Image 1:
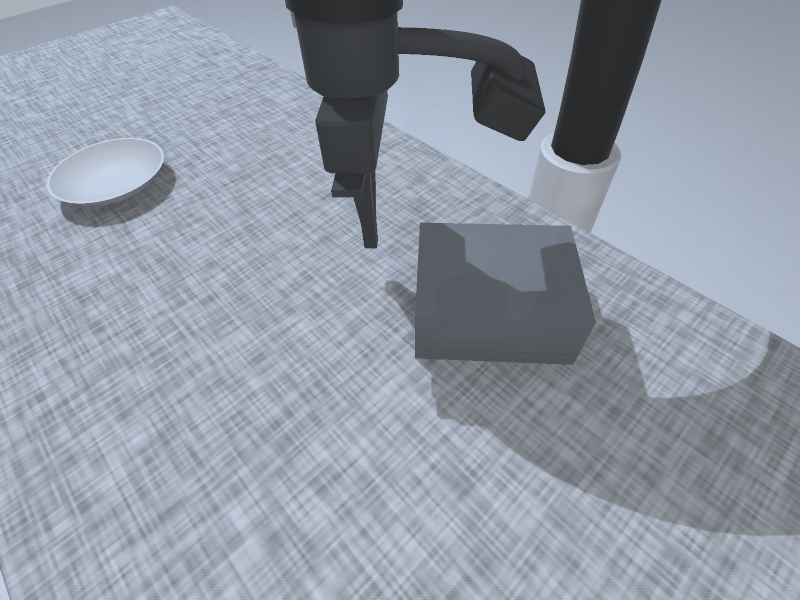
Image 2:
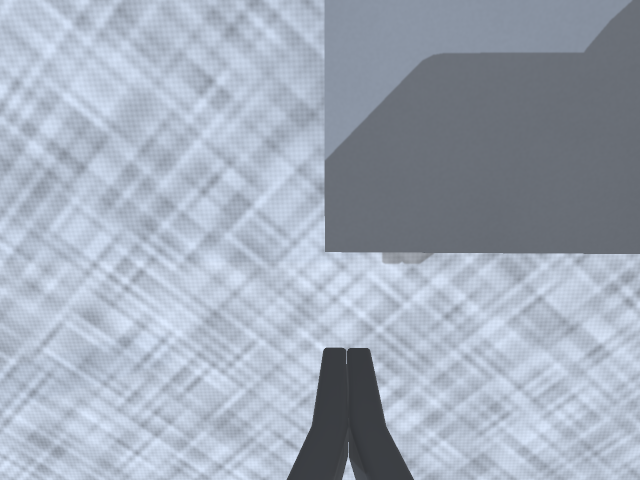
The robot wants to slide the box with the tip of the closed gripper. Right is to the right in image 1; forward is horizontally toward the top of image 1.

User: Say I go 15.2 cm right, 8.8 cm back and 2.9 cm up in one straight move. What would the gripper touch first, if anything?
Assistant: The box
